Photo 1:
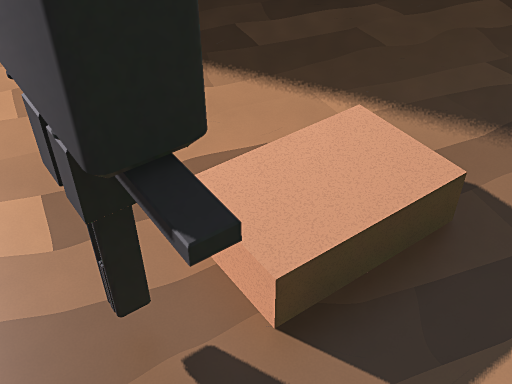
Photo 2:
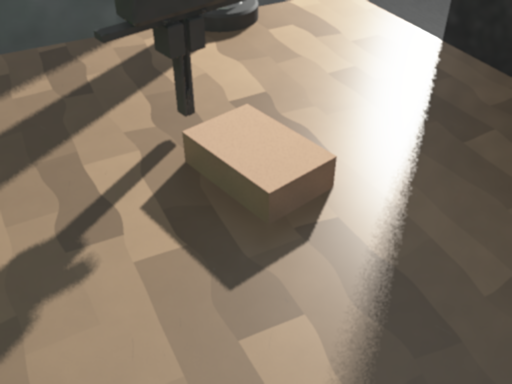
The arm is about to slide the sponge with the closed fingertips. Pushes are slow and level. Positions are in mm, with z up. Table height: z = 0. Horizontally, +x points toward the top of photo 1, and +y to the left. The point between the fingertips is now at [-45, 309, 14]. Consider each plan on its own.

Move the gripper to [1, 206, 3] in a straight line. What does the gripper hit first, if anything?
The sponge

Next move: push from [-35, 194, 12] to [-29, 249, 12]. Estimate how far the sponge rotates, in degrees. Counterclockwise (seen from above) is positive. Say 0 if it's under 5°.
-15

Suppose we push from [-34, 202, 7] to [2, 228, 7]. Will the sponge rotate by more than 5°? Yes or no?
No

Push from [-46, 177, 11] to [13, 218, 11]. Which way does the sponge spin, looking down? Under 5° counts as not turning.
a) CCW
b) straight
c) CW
a

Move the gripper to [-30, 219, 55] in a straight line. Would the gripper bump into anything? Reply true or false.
false

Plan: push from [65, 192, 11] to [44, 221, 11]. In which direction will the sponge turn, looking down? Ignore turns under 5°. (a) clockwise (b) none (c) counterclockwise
c

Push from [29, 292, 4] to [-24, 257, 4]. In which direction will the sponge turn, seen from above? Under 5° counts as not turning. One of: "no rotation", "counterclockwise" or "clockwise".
counterclockwise

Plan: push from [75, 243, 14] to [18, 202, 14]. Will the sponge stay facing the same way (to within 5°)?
No.
